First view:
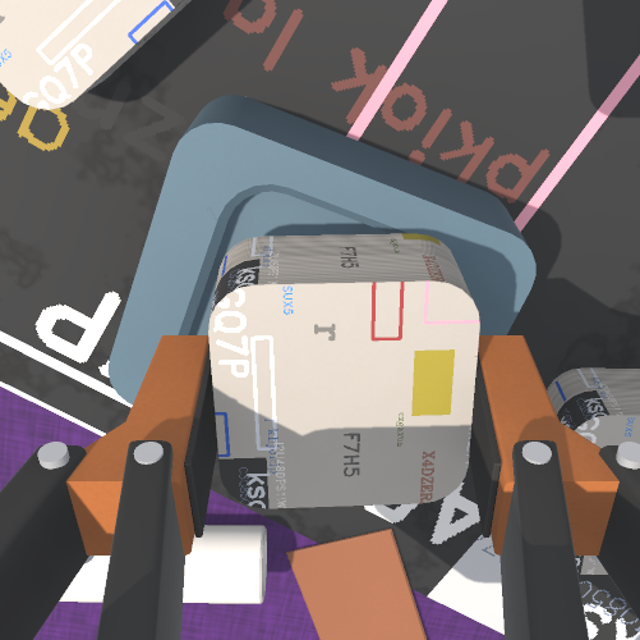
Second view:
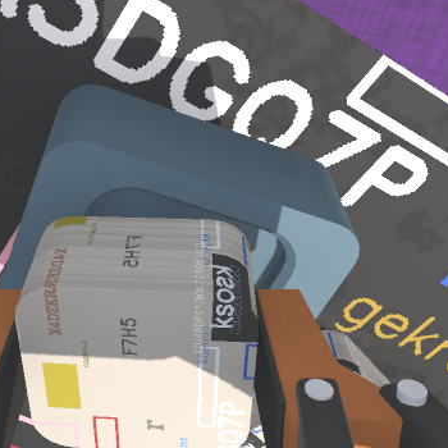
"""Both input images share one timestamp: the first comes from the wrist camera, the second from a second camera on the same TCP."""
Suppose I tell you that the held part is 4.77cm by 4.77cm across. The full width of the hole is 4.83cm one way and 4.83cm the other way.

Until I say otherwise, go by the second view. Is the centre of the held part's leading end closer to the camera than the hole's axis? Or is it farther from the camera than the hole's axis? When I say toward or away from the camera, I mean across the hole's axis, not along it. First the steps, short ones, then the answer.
The second view: leading end at (145, 299), hole at (167, 289)
The first view: leading end at (338, 343), hole at (314, 325)
Let g be the gap along the axis, d the offset away from the second view's camera, and s the offset to the right in the second view
s ≈ -5.3 mm
In the second view it looks 2.2 mm out along the axis: 0.68 g + 0.73 d + 0.02 s = 2.2
In the first view it looks 3.4 mm out along the axis: 0.43 g - 0.9 d + 0.04 s = 3.4
Solving: g = 5.1 mm, d = -1.6 mm
Final answer: closer
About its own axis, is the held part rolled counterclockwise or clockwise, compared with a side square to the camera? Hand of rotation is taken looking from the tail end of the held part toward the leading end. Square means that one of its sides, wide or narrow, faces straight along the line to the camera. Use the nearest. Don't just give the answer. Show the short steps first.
Across its leading end, its midline runs from (47, 295) to (246, 303)
Square to the camera, that would run from (46, 288) to (245, 310)
So it's rolled about 6° counterclockwise
Final answer: counterclockwise
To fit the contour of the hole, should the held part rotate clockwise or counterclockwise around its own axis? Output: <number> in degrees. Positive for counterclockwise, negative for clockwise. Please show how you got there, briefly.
Across its leading end, its midline runs from (47, 295) to (246, 303)
Matched to the hole, that would run from (50, 267) to (237, 330)
So it's rolled about 22° counterclockwise
Final answer: -22
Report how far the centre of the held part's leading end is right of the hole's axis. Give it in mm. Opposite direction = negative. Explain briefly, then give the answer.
Leading end at (145, 299), hole at (167, 289)
Gap along the axis ≈ 5.1 mm
Pushed straight in, it lands at (145, 284)
Its miss has a component of 21.5 px left
Scale that way ≈ 4.06 px/mm
Offset = 21.5 / 4.06 = 5.3 mm
Final answer: -5.3
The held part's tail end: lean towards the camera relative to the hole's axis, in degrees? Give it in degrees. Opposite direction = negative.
1
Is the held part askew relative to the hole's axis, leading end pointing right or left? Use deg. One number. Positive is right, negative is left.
3
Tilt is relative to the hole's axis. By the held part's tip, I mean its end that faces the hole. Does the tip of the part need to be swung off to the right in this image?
No.
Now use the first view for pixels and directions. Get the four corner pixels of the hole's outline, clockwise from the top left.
(242, 180), (465, 265), (375, 449), (171, 382)
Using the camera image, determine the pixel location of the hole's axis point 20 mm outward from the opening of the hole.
(311, 370)
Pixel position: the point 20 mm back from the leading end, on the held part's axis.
(344, 393)
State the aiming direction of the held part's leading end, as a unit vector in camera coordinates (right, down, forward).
[-0.05, -0.46, 0.89]
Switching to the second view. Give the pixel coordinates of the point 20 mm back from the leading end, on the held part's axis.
(138, 365)
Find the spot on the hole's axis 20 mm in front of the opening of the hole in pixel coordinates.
(167, 353)
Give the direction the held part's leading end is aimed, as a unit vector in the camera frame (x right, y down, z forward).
[0.08, -0.49, 0.87]
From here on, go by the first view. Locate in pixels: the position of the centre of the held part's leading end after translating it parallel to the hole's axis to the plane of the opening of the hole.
(338, 332)
